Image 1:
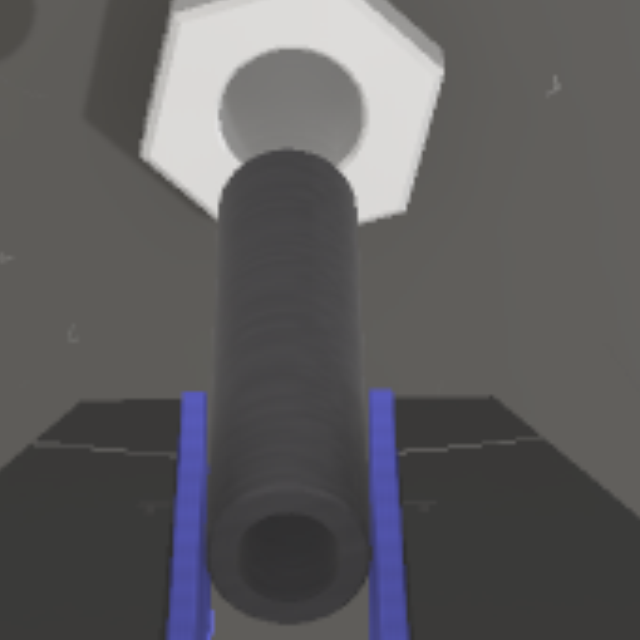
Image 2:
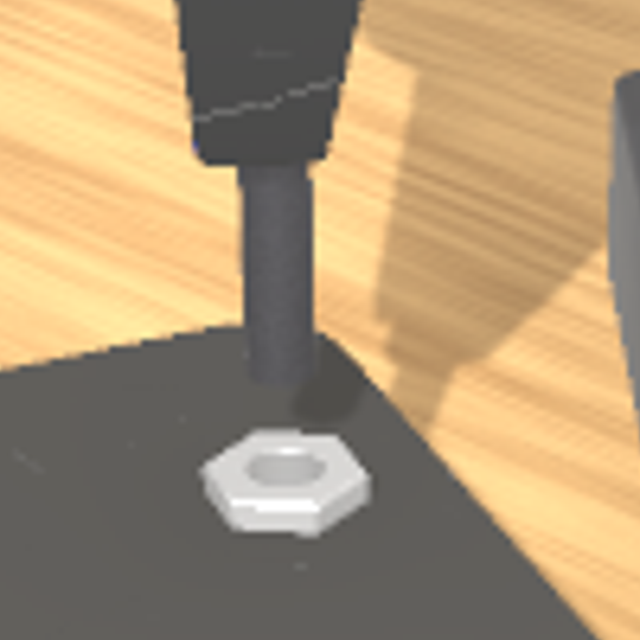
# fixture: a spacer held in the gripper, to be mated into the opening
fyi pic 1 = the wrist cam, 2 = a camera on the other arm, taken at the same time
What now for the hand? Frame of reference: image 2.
It's lined up and straight, so push it straight in.
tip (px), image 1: [287, 212]
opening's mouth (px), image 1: [291, 117]
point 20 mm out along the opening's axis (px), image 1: [292, 323]
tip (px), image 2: [280, 369]
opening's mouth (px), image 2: [285, 466]
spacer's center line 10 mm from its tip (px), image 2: [277, 264]
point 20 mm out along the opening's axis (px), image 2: [279, 260]
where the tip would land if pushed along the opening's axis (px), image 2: [283, 466]
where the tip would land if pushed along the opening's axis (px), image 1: [287, 120]
